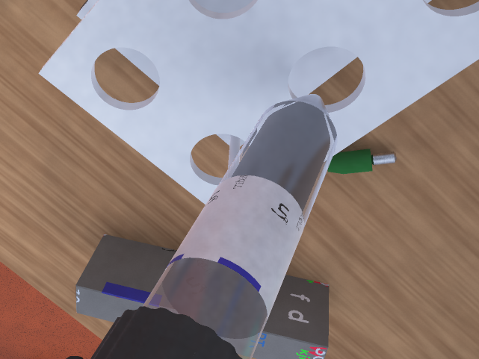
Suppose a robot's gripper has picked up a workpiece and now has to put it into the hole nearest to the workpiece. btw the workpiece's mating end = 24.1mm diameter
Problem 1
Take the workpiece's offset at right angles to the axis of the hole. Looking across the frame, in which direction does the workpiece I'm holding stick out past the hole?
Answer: To the left.
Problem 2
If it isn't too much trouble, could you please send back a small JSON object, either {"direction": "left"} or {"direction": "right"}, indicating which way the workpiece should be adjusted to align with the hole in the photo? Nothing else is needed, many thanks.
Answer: {"direction": "right"}
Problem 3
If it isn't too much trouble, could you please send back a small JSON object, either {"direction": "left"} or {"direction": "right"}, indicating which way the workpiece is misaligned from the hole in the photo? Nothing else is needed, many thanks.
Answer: {"direction": "left"}
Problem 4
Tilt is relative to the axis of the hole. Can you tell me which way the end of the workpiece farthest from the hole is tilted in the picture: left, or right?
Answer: Left
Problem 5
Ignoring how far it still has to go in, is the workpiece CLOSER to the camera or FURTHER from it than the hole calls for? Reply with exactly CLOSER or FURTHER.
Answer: FURTHER
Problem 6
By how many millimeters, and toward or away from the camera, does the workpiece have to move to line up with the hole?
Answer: 1.7 mm toward the camera.
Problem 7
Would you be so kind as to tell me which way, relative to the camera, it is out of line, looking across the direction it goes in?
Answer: Away from the camera
